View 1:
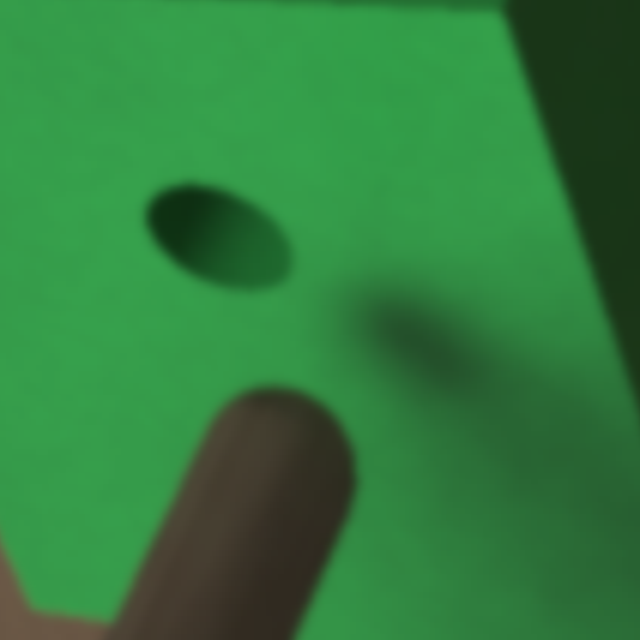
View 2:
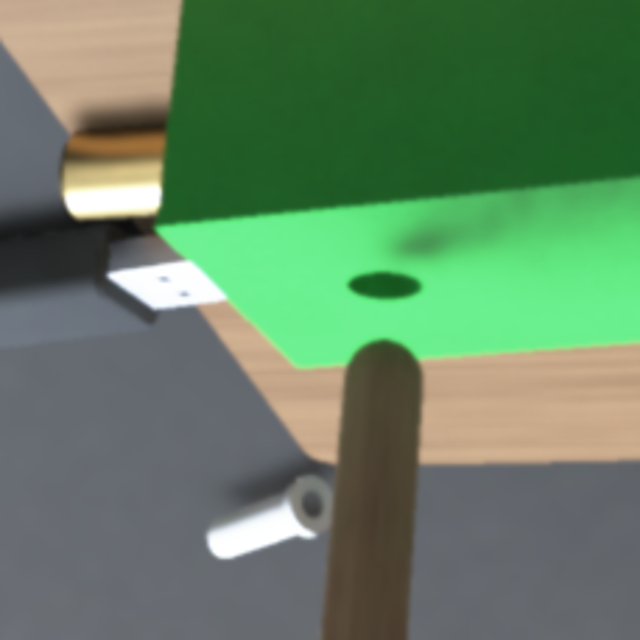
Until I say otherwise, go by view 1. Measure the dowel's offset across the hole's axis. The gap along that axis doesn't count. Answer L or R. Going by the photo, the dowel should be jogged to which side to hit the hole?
L
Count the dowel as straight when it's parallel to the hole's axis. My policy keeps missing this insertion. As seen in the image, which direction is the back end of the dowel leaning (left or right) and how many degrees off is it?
Left, 7 degrees
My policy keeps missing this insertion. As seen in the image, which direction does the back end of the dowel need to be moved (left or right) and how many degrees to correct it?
Right, 7 degrees
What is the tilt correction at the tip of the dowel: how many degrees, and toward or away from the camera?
3° toward the camera
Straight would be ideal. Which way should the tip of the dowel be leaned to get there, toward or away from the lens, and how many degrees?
Toward the lens, 3°
